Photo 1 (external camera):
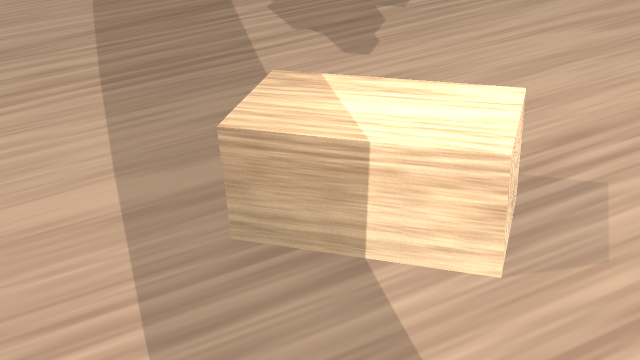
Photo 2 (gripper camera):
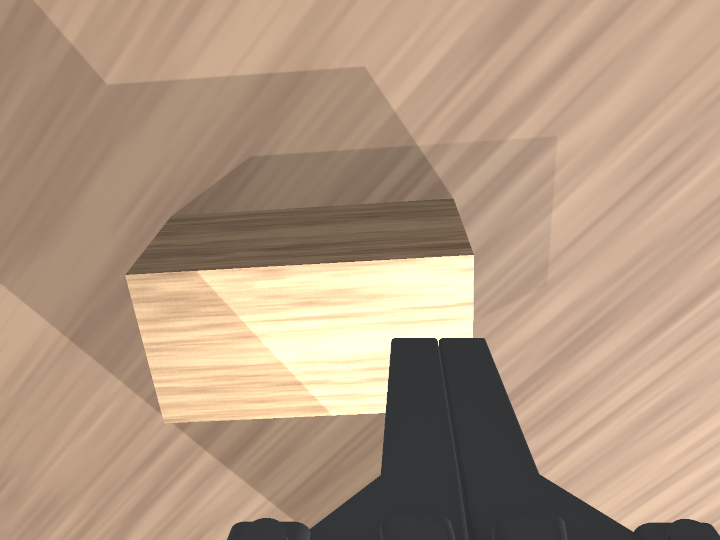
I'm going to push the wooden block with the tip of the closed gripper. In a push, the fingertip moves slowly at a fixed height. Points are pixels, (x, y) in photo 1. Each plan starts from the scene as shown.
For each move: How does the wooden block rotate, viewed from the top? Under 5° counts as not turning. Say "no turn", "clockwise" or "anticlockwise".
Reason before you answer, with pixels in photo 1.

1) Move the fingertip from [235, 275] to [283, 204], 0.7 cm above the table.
Center of mass: [376, 164]
Looking along the push, its line passes 3.6 cm left of the center of mass.
Pushing on the left turns it clockwise.
Answer: clockwise

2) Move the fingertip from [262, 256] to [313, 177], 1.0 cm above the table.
Center of mass: [376, 164]
Looking along the push, its line passes 2.8 cm left of the center of mass.
Pushing on the left turns it clockwise.
Answer: clockwise

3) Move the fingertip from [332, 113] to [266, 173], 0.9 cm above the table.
Center of mass: [376, 164]
Looking along the push, its line passes 5.1 cm right of the center of mass.
Pushing on the right turns it counterclockwise.
Answer: anticlockwise

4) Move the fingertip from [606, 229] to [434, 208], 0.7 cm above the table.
Center of mass: [376, 164]
The line of the push goes through the center of mass.
That leaves almost no lever to turn it.
Answer: no turn

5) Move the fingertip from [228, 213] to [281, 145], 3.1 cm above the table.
Center of mass: [376, 164]
Looking along the push, its line passes 3.6 cm left of the center of mass.
Pushing on the left turns it clockwise.
Answer: clockwise
